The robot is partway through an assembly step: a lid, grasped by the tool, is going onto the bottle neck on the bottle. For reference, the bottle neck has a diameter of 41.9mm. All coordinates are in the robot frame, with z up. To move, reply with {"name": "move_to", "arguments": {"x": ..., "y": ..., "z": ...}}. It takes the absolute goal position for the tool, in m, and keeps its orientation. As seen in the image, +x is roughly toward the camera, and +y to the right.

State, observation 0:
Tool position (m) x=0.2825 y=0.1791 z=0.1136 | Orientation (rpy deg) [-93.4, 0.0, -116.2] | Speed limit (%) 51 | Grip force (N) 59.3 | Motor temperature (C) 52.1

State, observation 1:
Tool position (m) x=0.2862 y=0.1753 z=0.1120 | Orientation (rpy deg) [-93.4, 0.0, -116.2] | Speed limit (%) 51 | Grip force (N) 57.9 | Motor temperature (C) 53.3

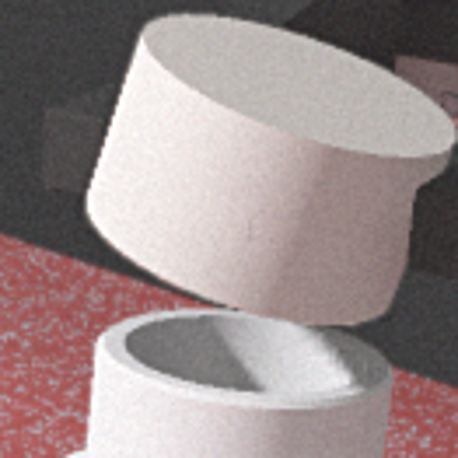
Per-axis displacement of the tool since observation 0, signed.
x=0.0037 y=-0.0038 z=-0.0016
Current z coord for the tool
0.1120 m
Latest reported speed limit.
51%
